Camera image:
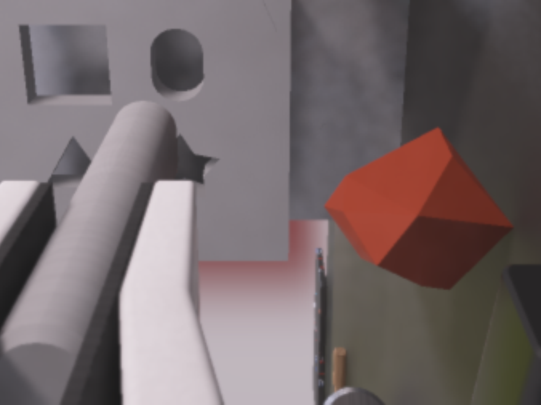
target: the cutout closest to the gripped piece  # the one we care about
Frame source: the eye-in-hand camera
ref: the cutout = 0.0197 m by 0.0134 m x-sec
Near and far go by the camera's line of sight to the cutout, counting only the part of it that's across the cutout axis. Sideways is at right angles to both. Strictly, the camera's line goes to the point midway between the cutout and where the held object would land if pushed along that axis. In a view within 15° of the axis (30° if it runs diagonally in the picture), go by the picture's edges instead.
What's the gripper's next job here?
It's lined up and straight, so push it straight in.
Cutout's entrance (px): (177, 65)
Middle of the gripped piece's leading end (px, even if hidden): (147, 142)
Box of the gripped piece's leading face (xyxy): [121, 104, 172, 178]
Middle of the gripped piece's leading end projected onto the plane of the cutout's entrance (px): (177, 65)
